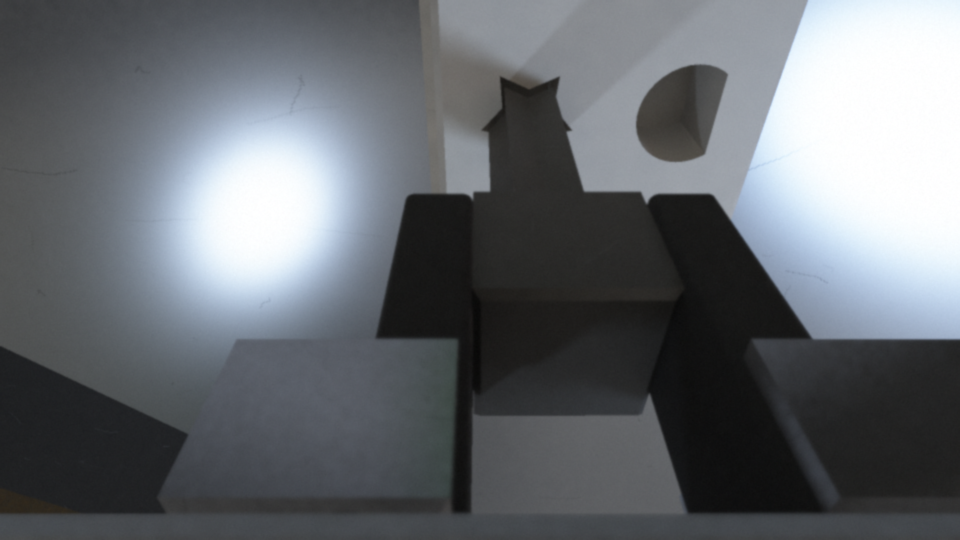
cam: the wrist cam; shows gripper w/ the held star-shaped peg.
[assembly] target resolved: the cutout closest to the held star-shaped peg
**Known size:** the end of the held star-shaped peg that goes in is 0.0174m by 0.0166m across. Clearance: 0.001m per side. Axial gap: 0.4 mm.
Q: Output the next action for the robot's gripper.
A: It's lined up and straight, so guide it straight in.
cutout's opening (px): (527, 116)
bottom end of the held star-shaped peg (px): (526, 119)
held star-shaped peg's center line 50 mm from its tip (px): (549, 255)
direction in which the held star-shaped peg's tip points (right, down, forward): [0.00, -0.64, 0.77]
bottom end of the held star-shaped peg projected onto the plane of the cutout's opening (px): (526, 118)
